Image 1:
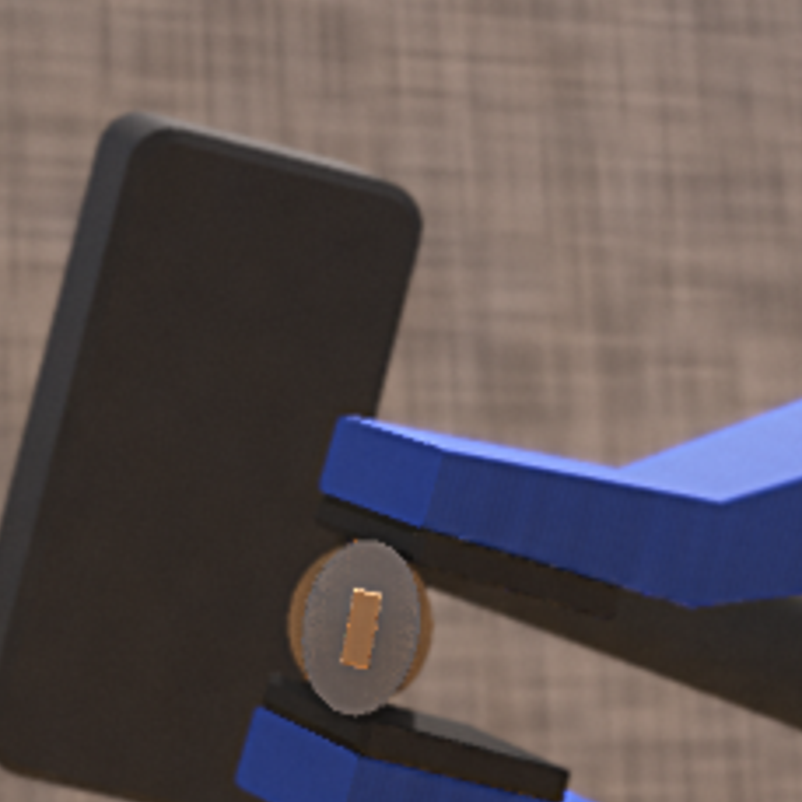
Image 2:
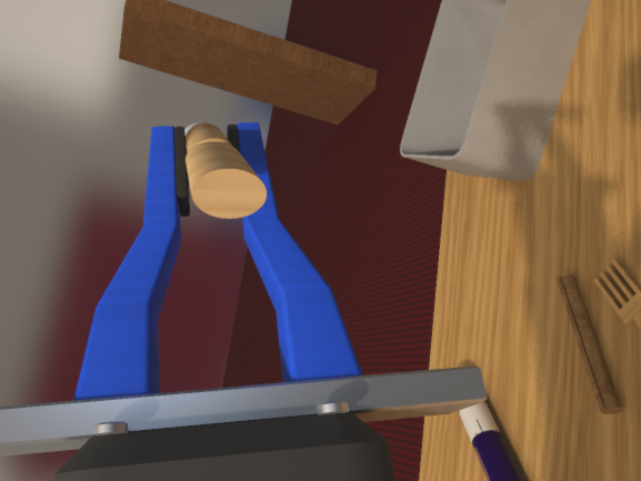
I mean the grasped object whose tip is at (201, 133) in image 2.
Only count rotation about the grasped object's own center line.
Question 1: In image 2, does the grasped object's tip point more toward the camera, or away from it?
Away
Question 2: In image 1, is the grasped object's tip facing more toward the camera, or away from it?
Toward
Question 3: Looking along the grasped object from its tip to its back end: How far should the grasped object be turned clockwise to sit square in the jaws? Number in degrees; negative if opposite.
5.2
